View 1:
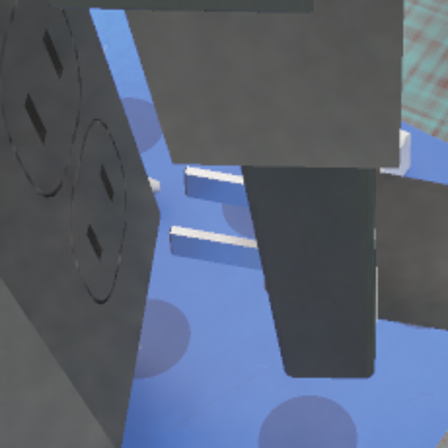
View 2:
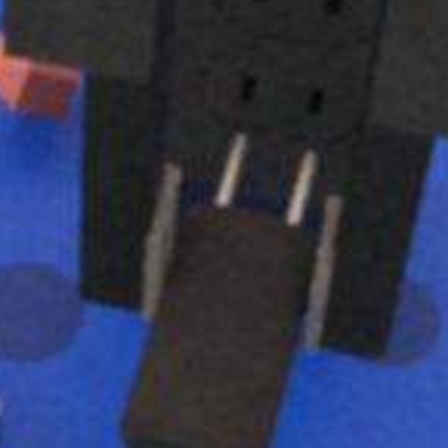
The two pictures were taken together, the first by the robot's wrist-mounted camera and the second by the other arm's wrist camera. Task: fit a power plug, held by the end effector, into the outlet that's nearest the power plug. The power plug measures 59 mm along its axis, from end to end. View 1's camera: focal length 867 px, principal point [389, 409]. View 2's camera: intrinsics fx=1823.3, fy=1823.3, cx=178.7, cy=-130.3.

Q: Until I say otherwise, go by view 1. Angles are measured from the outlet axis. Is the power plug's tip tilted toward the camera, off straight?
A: Yes.
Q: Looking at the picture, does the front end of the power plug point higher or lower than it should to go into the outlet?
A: higher
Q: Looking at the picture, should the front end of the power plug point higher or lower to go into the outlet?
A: lower
